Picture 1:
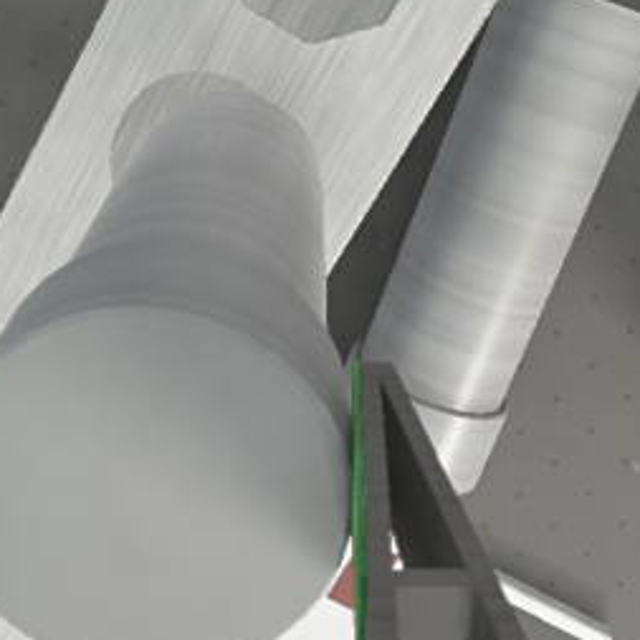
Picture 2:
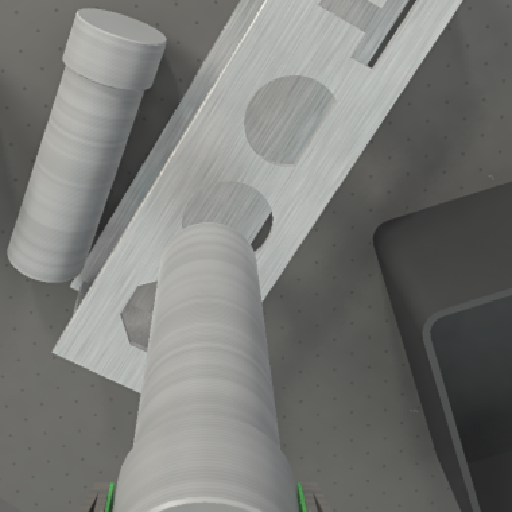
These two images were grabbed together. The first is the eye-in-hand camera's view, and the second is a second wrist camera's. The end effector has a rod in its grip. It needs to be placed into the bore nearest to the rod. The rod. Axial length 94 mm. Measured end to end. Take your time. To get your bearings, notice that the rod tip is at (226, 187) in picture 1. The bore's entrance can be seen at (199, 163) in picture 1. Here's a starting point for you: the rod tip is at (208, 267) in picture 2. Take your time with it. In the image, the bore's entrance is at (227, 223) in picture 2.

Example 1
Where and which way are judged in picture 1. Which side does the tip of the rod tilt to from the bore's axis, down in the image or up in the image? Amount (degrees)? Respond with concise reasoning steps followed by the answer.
Tip at (226, 187)
50 mm back along its center line: (195, 306)
If it were straight, that would be at (174, 285)
The difference has a component of 21.1 px down in the image
At about 8.63 px/mm, that's 21.1 / 8.63 = 2.4 mm
Its rear end leans asin(2.4 / 50) = 3° that way, so its tip points up in the image
Answer: 3 degrees up
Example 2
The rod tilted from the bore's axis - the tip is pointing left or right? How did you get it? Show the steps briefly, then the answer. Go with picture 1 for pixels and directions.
Tip at (226, 187)
50 mm back along its center line: (195, 306)
If it were straight, that would be at (174, 285)
The difference has a component of 21.3 px right
At about 8.96 px/mm, that's 21.3 / 8.96 = 2.4 mm
Its rear end leans asin(2.4 / 50) = 3° that way, so its tip points left
Answer: Left
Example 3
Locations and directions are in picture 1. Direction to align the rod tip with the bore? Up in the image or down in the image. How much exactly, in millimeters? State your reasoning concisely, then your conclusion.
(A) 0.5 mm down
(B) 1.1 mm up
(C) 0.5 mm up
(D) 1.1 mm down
Tip at (226, 187), bore at (199, 163)
Gap along the axis ≈ 23.5 mm
Pushed straight in, it lands at (243, 157)
Its miss has a component of 6.3 px up in the image
Scale that way ≈ 5.91 px/mm
Offset = 6.3 / 5.91 = 1.1 mm
Answer: D
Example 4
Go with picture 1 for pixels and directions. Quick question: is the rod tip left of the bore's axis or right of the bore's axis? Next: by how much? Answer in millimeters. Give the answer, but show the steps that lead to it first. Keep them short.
Tip at (226, 187), bore at (199, 163)
Gap along the axis ≈ 23.5 mm
Pushed straight in, it lands at (243, 157)
Its miss has a component of 43.9 px right
Scale that way ≈ 5.93 px/mm
Offset = 43.9 / 5.93 = 7.4 mm
Answer: 7.4 mm right
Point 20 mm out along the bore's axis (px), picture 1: (181, 189)
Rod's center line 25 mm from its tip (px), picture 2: (208, 319)
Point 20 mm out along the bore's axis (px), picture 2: (232, 257)
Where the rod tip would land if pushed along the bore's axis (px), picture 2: (205, 226)
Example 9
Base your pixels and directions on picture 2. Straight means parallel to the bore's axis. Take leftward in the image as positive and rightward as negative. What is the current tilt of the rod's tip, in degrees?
-2°
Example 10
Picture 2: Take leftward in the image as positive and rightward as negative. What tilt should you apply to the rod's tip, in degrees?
2°
